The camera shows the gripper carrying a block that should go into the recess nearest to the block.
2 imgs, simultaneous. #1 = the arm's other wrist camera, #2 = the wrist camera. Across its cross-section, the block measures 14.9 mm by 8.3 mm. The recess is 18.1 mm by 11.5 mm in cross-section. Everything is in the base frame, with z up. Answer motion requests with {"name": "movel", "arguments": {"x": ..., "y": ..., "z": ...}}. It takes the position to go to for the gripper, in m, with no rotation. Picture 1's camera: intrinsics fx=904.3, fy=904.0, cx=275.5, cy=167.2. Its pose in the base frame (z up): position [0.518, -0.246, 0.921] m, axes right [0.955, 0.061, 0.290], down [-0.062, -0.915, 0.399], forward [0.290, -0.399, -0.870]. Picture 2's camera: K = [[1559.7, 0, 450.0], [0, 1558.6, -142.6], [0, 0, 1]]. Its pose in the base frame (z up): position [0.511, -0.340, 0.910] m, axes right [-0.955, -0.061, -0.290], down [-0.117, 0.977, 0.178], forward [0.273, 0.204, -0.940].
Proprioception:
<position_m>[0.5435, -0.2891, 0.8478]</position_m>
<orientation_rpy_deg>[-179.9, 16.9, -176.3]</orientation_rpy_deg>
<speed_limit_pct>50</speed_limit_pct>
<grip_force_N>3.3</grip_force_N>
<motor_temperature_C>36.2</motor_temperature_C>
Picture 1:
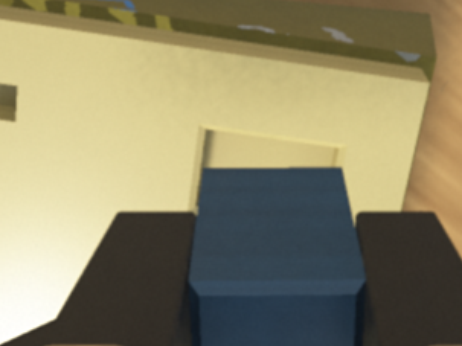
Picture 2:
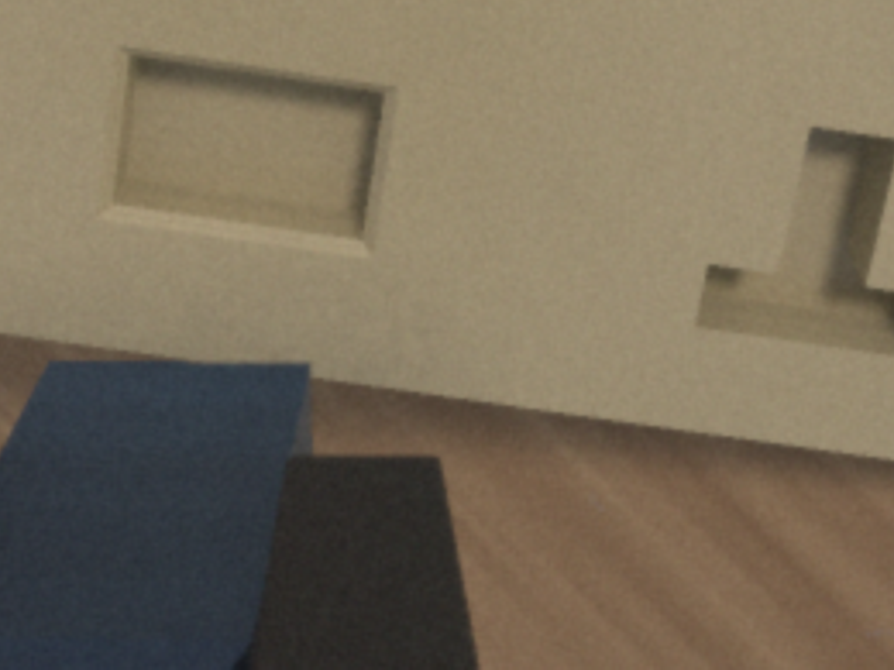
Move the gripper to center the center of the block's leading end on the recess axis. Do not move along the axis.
{"name": "movel", "arguments": {"x": 0.5431, "y": -0.2960, "z": 0.8479}}
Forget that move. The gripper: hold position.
{"name": "movel", "arguments": {"x": 0.5435, "y": -0.2891, "z": 0.8478}}
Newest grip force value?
3.3 N
